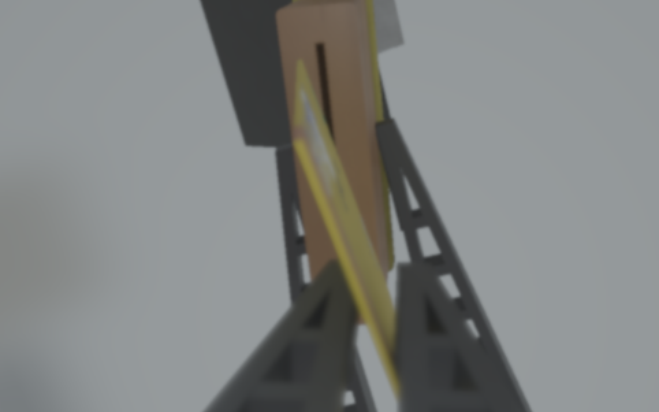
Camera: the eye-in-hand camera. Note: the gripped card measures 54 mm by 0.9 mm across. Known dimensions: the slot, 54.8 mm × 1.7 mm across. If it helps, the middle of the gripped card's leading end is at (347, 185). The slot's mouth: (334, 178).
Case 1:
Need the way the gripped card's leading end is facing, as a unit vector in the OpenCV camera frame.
[-0.07, -0.38, 0.92]

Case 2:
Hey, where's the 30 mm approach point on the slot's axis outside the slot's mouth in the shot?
(320, 221)

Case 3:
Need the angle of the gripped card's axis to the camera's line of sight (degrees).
14°

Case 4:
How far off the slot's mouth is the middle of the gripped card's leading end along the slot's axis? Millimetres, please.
2.3 mm

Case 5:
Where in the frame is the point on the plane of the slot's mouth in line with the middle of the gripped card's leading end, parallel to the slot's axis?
(347, 182)

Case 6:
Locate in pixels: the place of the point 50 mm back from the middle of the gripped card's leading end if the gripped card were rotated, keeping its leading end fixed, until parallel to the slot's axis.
(324, 271)

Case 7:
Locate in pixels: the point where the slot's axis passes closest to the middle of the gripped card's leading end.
(333, 181)

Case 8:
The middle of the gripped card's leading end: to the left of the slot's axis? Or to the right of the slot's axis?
right

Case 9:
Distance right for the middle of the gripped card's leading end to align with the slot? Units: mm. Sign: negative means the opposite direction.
-3.0

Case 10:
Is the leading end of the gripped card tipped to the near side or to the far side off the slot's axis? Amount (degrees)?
far side, 4°

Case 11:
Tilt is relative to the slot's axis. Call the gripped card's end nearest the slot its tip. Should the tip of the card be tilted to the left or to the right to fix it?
The tip should be tilted to the right.

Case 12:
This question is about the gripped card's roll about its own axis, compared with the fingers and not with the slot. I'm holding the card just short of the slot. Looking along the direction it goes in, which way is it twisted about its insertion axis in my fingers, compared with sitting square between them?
Counterclockwise

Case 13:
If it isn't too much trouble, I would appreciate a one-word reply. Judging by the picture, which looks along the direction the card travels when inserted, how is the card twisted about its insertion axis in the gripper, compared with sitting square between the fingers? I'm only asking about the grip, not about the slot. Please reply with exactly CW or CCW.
CCW

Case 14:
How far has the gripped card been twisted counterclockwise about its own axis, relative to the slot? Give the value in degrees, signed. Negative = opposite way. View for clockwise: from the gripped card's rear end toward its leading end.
15

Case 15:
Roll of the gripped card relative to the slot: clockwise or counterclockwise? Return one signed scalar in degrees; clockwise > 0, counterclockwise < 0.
-15
